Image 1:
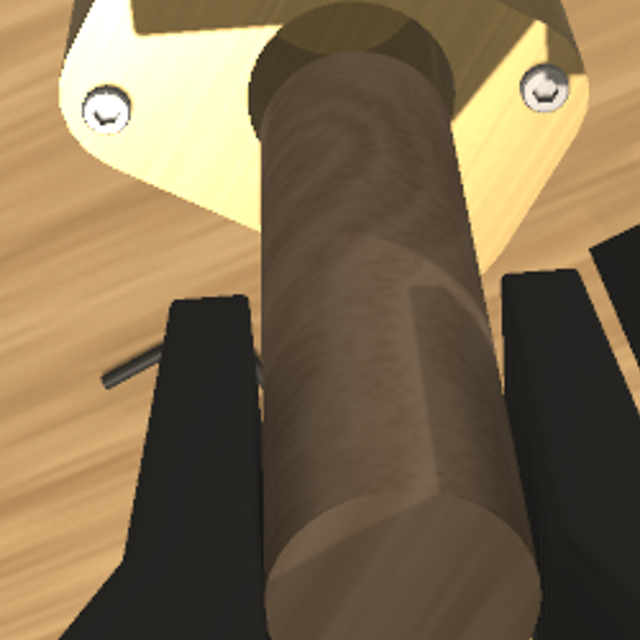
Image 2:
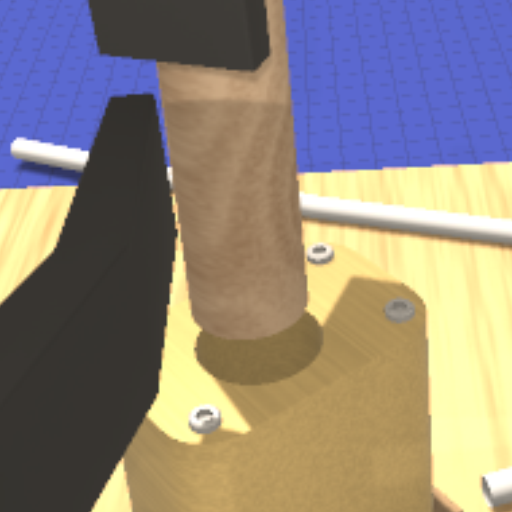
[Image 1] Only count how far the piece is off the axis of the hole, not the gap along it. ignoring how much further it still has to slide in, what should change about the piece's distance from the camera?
make it closer
